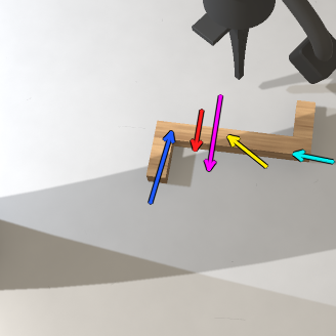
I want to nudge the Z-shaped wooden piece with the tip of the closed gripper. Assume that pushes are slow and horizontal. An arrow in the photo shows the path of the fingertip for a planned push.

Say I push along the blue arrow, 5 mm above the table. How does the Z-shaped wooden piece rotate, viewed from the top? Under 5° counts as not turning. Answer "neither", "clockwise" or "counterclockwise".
clockwise
